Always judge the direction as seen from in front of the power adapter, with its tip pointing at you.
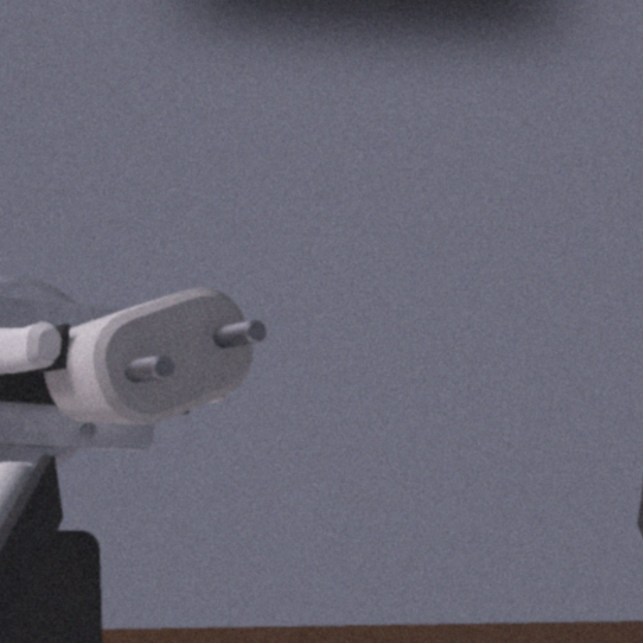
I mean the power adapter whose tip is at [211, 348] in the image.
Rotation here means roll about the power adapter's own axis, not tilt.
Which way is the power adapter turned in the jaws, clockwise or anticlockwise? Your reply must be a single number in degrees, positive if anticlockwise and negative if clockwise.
+25

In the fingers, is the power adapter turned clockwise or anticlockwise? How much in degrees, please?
anticlockwise, 25 deg
